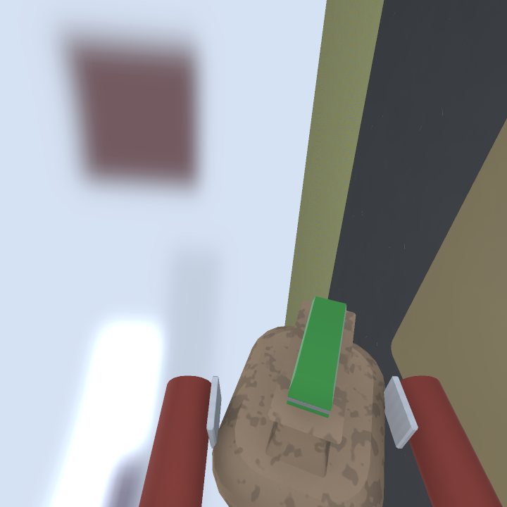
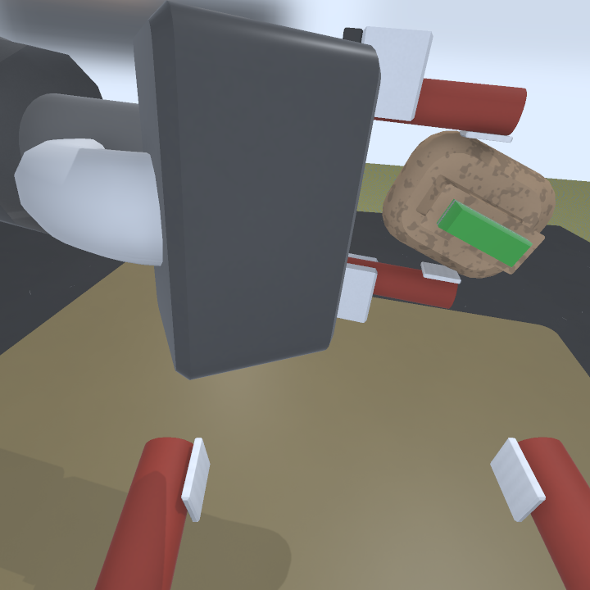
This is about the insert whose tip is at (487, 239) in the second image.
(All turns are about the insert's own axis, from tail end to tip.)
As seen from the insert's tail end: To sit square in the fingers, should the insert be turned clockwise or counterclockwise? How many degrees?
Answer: clockwise, 19°
